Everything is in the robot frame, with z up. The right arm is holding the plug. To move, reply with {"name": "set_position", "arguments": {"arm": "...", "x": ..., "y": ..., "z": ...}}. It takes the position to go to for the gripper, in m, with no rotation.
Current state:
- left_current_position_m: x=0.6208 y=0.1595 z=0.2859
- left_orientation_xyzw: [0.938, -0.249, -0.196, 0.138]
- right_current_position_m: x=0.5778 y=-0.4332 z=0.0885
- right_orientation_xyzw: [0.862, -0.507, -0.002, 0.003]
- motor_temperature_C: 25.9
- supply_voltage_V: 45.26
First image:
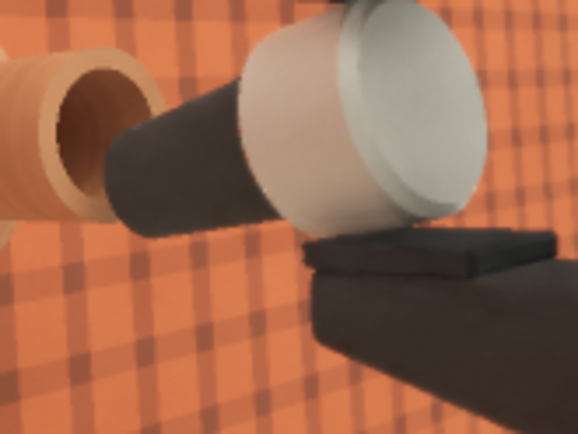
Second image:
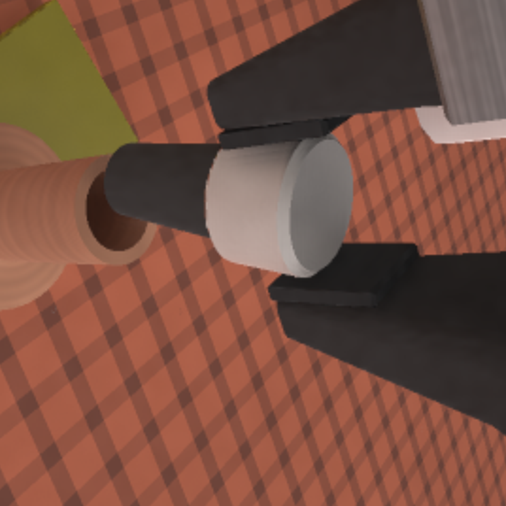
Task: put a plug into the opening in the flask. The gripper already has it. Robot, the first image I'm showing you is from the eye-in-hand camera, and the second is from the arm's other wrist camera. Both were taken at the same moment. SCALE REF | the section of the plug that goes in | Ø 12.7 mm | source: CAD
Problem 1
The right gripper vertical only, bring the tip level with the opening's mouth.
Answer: {"name": "set_position", "arguments": {"arm": "right", "x": 0.5778, "y": -0.4332, "z": 0.0835}}
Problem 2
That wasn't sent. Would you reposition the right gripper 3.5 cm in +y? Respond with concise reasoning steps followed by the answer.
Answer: Now at x=0.5778 y=-0.4332 z=0.0885
Move by x=0.0000 y=0.0350 z=0.0000
x: 0.5778 + 0.0000 = 0.5778
y: -0.4332 + 0.0350 = -0.3982
z: 0.0885 + 0.0000 = 0.0885
Answer: {"name": "set_position", "arguments": {"arm": "right", "x": 0.5778, "y": -0.3982, "z": 0.0885}}
